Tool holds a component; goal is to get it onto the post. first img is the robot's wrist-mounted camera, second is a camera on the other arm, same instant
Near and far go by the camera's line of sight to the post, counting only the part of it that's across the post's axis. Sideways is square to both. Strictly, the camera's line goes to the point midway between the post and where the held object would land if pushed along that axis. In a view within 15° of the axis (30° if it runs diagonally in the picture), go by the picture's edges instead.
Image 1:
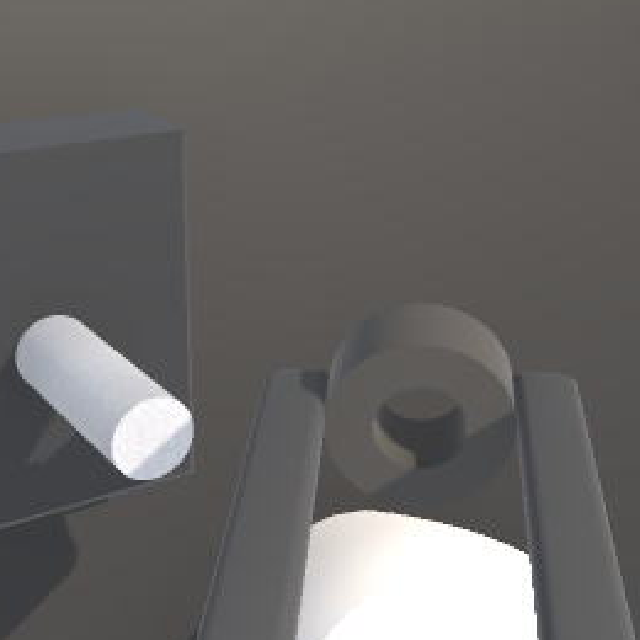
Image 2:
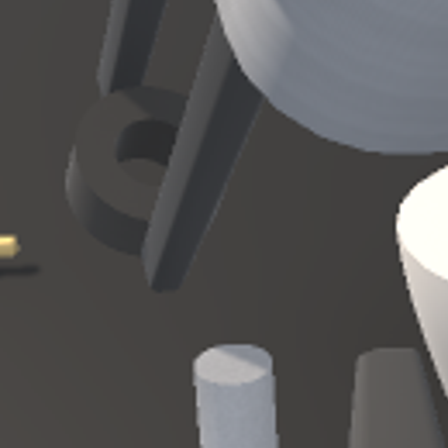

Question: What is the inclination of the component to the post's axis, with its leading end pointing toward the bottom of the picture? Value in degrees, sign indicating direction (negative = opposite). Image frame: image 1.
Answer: -30
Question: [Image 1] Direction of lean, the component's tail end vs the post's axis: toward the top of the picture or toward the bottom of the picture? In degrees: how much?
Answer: Down, 30°
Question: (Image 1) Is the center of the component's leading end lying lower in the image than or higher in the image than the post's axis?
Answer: Higher
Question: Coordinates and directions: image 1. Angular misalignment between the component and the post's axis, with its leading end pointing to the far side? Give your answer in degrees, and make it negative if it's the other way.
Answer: +23
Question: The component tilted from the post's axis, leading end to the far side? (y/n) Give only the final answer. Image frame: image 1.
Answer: Yes
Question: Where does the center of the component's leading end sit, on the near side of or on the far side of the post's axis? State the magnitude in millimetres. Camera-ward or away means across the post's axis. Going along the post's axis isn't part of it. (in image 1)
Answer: Far side, 15.6 mm
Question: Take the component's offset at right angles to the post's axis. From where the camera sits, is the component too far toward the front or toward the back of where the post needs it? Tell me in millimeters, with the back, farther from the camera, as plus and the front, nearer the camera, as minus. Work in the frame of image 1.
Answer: +15.6 mm
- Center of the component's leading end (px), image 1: (421, 381)
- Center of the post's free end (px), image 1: (153, 438)
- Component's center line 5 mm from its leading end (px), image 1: (420, 406)
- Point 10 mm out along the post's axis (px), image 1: (196, 476)
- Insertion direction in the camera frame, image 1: [-0.60, -0.26, 0.76]
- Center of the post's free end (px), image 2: (233, 363)
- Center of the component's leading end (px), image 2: (142, 191)
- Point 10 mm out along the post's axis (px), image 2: (227, 290)
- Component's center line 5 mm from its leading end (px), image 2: (148, 170)
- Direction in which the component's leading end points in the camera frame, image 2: [-0.22, 0.45, 0.87]
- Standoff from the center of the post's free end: 12.4 mm
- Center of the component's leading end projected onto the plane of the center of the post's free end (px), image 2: (150, 275)
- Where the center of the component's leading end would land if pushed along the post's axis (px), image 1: (358, 344)
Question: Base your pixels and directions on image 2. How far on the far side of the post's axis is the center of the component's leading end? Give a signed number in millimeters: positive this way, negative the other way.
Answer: +24.8
